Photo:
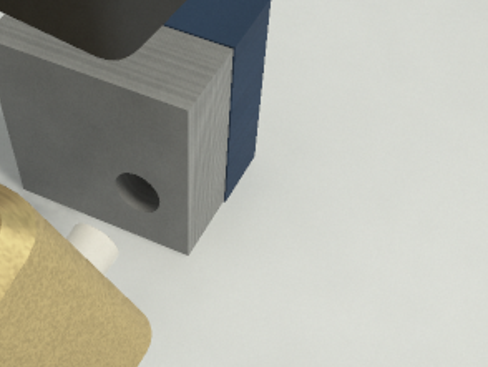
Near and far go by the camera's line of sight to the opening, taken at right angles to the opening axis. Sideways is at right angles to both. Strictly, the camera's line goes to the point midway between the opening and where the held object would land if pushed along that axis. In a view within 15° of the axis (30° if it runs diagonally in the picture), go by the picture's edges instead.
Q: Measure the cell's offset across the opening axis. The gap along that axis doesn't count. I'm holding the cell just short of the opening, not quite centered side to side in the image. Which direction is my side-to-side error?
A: Leftward.
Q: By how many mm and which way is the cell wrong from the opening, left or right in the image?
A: 1.5 mm left
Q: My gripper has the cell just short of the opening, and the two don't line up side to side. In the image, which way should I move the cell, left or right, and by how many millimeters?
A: Right, 1.5 mm
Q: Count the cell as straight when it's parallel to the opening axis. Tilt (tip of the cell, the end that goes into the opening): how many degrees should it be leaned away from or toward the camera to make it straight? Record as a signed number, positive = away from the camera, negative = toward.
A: 7°
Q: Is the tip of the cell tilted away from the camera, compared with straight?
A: No
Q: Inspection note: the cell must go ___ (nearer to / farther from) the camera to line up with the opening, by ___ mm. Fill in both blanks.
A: Farther from, 3.0 mm
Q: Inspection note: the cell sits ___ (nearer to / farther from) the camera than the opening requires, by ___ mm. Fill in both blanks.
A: Nearer to, 3.0 mm
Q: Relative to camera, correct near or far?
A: Far
